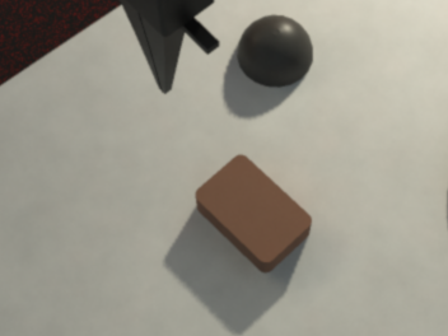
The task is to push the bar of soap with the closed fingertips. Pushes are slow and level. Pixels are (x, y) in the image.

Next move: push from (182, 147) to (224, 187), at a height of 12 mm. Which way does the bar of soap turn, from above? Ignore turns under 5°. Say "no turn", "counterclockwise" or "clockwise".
no turn
